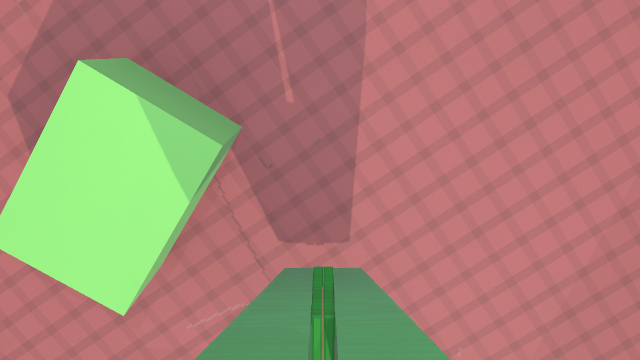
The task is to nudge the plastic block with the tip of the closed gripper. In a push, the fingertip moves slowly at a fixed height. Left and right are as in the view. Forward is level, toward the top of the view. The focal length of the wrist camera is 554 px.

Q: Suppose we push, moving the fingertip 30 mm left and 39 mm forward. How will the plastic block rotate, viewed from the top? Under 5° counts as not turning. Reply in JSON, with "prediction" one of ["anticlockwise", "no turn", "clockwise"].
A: {"prediction": "anticlockwise"}

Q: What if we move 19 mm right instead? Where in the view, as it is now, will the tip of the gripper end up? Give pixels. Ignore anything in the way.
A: (405, 287)
